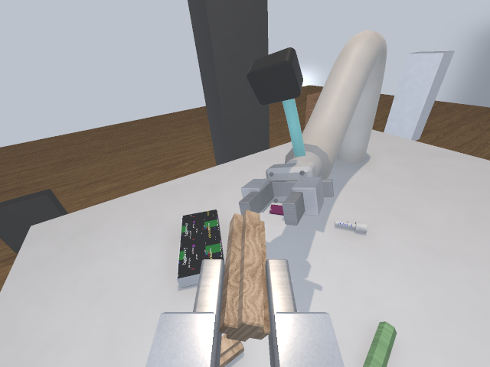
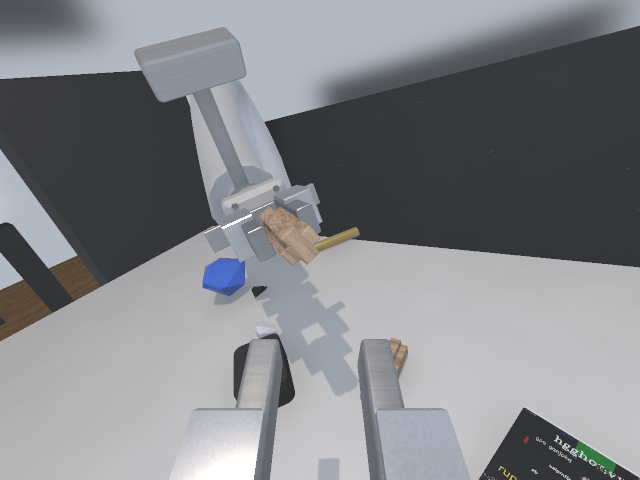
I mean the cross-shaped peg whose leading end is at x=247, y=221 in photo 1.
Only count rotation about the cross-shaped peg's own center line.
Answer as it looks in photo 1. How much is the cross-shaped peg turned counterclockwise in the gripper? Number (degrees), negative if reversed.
-21
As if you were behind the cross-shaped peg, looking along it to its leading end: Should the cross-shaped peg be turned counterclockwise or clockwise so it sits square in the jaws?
counterclockwise
